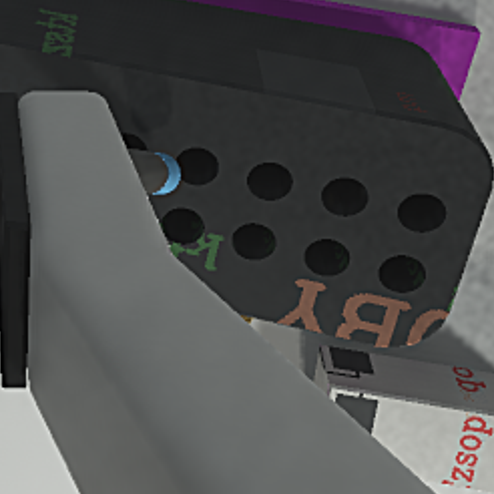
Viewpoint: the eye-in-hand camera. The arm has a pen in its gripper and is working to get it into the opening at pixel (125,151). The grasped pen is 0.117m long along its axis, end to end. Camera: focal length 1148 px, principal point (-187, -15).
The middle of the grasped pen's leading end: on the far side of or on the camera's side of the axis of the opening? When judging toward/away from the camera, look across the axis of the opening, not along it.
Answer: far side
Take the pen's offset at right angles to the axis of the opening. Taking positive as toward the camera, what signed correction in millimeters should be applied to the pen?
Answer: +2.2 mm
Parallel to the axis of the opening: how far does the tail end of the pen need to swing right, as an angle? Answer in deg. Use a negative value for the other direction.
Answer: 13
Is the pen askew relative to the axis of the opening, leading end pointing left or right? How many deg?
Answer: 13 degrees right
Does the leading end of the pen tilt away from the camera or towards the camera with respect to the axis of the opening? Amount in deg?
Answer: 28 degrees away
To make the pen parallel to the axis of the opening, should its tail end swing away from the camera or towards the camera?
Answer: away
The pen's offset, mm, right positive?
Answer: 6.3 mm
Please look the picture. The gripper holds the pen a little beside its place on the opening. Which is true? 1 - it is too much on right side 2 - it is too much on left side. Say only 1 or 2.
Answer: 1
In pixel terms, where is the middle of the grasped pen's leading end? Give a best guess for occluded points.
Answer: (160, 173)
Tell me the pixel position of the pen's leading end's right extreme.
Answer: (175, 174)
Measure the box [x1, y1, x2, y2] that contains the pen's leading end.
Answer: [145, 158, 175, 188]
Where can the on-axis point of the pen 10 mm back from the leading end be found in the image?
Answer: (148, 172)
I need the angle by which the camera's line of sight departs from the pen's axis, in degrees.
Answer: 12
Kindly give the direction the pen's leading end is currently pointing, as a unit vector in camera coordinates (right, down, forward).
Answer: [0.48, 0.16, 0.87]
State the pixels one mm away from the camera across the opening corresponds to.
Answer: 4.8
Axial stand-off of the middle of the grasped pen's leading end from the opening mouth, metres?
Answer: 0.0036 m
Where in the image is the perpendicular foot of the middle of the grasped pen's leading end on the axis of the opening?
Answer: (125, 160)
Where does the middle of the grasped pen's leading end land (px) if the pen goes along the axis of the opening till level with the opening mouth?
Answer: (160, 164)
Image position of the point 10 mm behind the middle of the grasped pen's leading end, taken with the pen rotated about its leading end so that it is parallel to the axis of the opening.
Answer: (160, 199)
